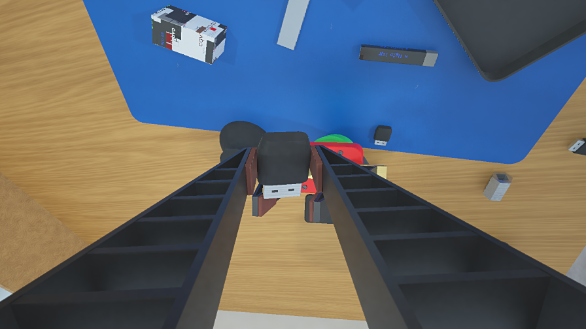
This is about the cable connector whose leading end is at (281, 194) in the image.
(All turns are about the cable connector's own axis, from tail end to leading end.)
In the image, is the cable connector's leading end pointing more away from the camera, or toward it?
Away
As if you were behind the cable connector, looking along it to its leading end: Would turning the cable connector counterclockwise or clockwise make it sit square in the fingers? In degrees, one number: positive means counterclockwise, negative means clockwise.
-10
